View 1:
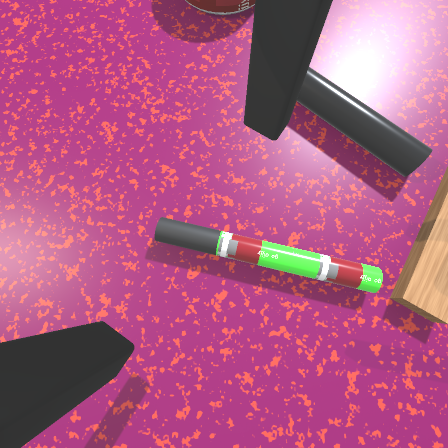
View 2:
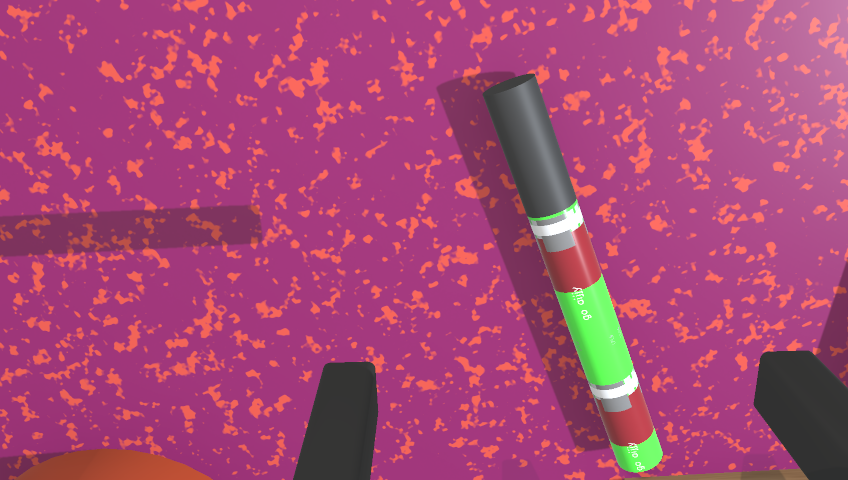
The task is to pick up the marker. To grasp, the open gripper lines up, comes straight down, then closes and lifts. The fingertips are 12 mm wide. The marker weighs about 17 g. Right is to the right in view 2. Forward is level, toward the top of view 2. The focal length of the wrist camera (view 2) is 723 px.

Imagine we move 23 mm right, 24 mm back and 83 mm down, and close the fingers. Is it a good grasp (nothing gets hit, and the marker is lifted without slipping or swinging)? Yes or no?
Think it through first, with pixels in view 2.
Open fingertips: [473, 307] and [703, 301]
Their height above the table: 22 mm
Way in: clear.
Between the pads: nothing. They close 6 mm short of it.
Answer: No

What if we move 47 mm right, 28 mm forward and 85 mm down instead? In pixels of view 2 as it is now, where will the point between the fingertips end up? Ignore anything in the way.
[686, 135]
